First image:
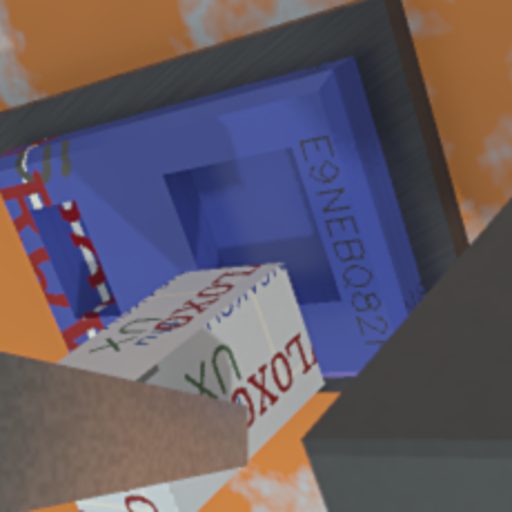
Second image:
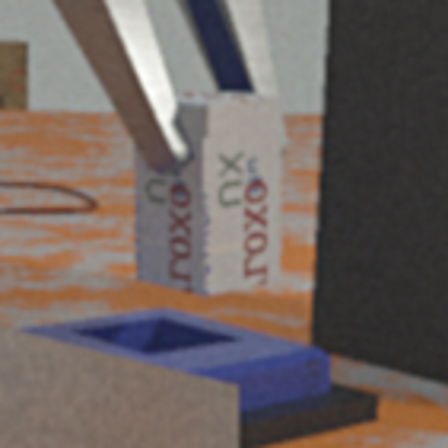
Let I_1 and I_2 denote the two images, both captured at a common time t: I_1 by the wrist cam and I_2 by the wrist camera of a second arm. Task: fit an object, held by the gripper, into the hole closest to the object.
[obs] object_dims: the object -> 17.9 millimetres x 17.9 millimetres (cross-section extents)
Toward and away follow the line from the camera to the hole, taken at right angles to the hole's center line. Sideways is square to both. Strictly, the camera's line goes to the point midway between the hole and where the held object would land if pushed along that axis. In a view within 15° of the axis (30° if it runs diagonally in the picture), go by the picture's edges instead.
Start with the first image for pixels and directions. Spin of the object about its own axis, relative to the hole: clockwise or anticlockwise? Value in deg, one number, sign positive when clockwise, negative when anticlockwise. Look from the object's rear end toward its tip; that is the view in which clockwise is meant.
0
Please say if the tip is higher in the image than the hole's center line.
no
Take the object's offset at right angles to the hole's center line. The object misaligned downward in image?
Yes
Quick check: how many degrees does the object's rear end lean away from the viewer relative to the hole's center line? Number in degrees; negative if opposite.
+3
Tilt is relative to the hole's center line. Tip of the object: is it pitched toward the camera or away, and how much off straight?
Toward, 3°
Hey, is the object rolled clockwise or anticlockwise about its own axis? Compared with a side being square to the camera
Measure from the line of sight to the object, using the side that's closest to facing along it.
clockwise
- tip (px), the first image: (251, 327)
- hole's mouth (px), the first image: (249, 236)
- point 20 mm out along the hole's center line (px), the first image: (172, 298)
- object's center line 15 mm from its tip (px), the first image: (186, 381)
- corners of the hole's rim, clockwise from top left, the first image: (162, 174), (291, 147), (342, 301), (214, 312)
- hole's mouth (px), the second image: (156, 335)
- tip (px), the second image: (207, 279)
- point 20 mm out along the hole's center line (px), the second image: (159, 225)
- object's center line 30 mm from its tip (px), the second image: (206, 107)
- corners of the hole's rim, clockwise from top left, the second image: (67, 330), (162, 316), (245, 339), (149, 356)
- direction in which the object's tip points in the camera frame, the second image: [0.03, 0.97, 0.22]
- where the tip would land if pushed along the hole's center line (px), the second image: (205, 342)
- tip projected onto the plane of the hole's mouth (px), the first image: (290, 290)
